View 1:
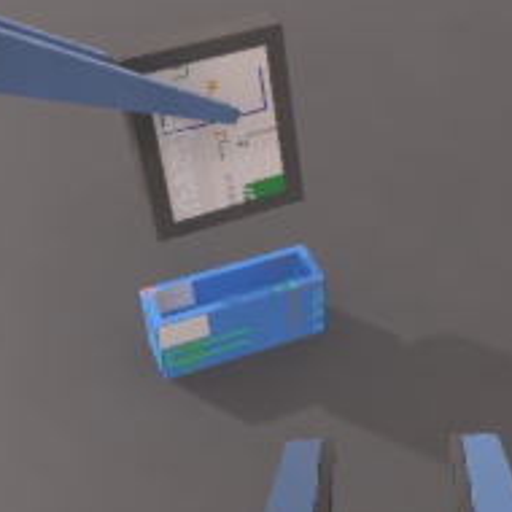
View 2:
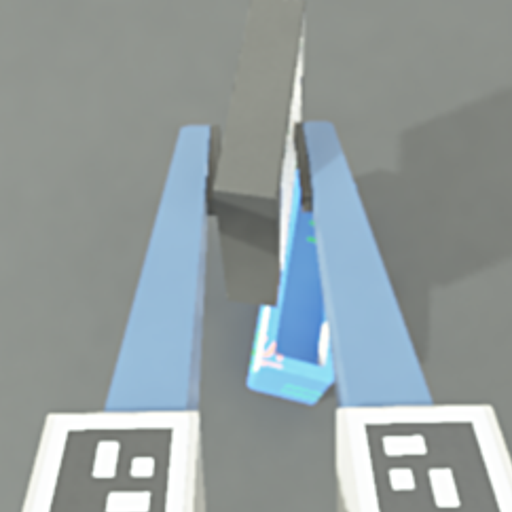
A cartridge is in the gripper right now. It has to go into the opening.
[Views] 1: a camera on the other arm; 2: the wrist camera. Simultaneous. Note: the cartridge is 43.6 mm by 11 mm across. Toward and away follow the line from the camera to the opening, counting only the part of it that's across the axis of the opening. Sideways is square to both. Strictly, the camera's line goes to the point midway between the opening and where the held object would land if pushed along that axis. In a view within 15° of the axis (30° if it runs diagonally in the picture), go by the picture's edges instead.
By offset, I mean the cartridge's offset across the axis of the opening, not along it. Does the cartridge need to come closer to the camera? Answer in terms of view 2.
Yes.

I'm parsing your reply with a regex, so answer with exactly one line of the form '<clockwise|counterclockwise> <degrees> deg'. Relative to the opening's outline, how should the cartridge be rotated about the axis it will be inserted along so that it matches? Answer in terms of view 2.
clockwise 2 deg

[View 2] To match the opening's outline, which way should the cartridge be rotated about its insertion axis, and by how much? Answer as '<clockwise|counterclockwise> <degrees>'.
clockwise 2

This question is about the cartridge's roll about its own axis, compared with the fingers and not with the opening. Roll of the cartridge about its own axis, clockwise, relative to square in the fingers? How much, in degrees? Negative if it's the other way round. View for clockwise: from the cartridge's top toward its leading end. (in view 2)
10

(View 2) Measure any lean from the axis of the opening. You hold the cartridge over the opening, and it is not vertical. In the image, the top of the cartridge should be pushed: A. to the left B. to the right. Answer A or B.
B

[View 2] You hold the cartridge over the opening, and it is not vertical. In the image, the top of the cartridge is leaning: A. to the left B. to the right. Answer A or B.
A

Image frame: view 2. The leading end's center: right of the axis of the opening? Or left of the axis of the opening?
left

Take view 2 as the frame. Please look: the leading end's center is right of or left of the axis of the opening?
left
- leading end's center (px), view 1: (227, 213)
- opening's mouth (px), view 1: (232, 283)
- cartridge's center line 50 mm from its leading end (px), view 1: (197, 44)
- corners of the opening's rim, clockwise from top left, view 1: (150, 292), (297, 251), (312, 274), (162, 318)
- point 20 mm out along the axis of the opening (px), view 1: (226, 227)
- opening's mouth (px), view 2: (312, 266)
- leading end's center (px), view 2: (266, 211)
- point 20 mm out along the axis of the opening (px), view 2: (329, 233)
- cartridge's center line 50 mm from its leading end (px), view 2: (263, 92)
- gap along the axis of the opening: 13.6 mm
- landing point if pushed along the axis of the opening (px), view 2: (258, 235)
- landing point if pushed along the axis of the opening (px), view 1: (231, 250)

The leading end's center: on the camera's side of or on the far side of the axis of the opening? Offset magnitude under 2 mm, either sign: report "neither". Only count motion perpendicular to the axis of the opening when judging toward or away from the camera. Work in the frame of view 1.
far side

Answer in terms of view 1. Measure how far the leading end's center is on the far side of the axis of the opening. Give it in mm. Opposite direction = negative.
14.9

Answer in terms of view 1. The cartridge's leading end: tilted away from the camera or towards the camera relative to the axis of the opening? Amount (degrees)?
towards, 9°

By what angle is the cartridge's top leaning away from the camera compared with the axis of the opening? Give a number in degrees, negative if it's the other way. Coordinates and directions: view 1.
9
